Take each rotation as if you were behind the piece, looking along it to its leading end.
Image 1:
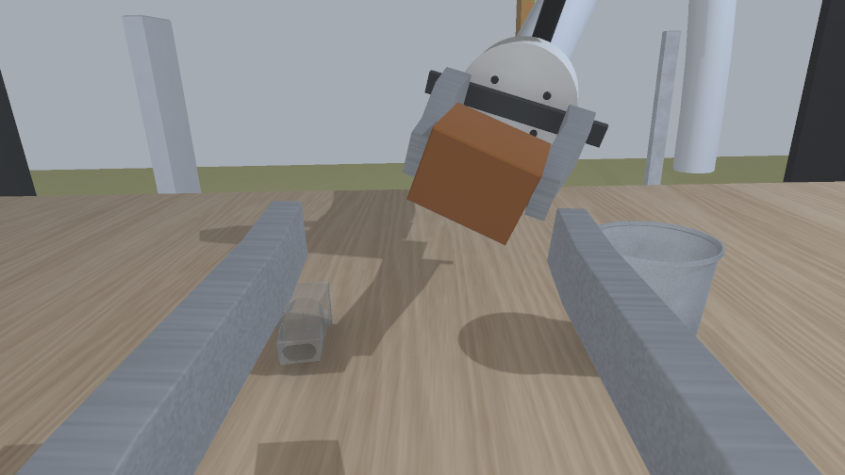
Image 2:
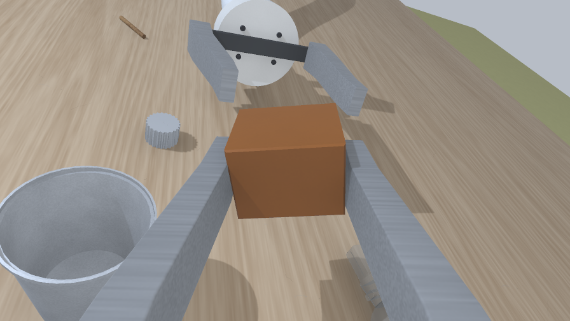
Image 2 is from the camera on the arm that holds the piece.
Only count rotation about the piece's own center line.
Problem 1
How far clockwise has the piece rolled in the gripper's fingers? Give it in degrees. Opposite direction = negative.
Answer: -6
